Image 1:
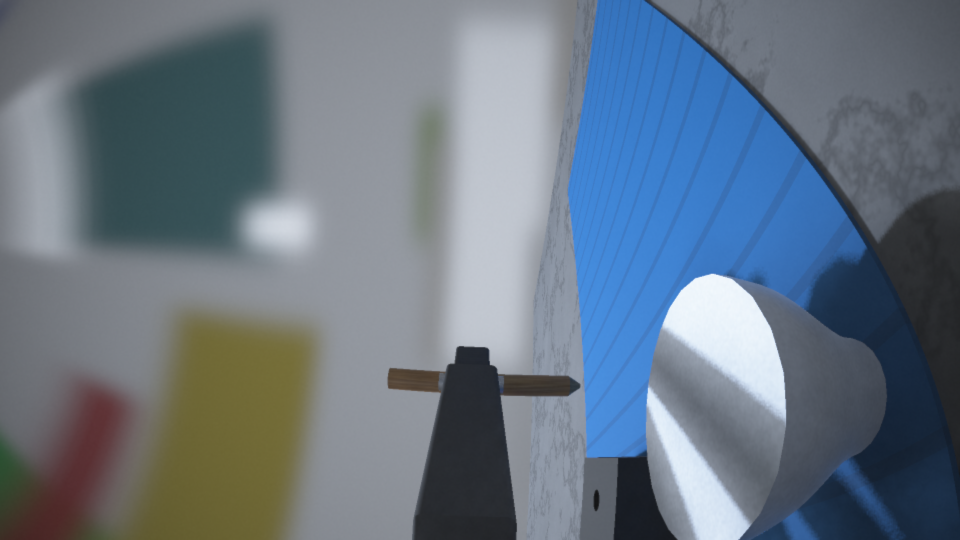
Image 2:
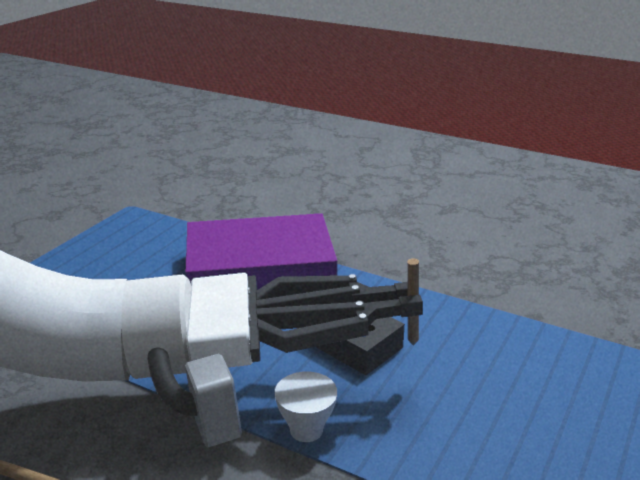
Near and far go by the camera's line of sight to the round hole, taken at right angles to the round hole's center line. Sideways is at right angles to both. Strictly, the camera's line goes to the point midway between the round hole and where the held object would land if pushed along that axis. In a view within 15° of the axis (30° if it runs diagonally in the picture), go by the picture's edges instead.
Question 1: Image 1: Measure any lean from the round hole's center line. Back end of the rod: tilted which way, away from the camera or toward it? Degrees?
Toward the camera, 3°
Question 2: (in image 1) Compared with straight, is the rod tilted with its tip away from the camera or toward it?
It's tilted with its tip away from the camera.
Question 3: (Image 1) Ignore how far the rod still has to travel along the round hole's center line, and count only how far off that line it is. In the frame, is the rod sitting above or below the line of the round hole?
Above
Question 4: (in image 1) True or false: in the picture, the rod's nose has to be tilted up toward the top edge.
False
